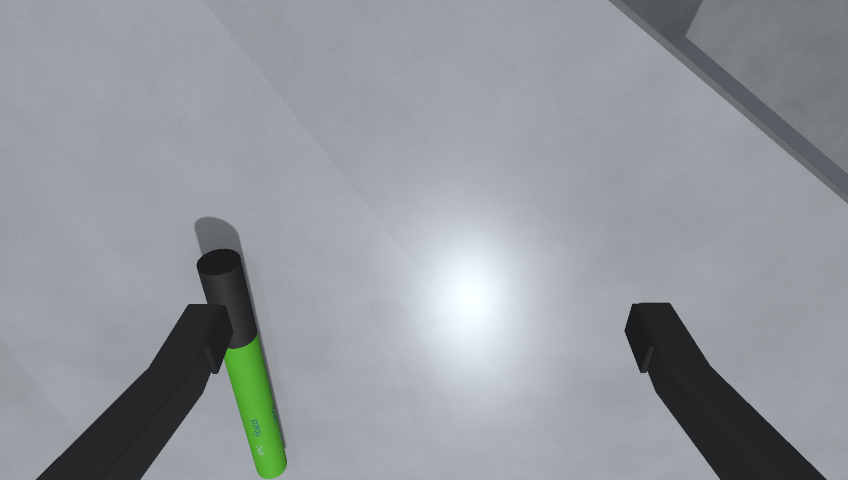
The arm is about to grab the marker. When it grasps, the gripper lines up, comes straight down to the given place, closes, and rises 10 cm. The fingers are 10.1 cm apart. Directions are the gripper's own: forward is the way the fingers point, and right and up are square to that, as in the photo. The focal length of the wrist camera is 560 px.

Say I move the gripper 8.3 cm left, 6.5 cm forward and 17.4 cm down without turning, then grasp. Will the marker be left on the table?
No.

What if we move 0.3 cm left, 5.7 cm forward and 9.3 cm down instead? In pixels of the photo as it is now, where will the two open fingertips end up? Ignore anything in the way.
(306, 378) and (538, 377)

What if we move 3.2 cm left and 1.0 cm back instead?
(85, 349) and (506, 348)

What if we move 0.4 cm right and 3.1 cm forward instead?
(273, 244) and (613, 243)

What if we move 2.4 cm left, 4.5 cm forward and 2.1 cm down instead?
(209, 269) and (505, 268)

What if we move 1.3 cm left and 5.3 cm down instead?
(224, 440) and (548, 439)

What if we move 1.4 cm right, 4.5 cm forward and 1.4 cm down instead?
(320, 251) and (622, 250)

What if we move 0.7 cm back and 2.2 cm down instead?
(239, 395) and (616, 395)

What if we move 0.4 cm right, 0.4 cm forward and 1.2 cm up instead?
(240, 271) and (648, 269)
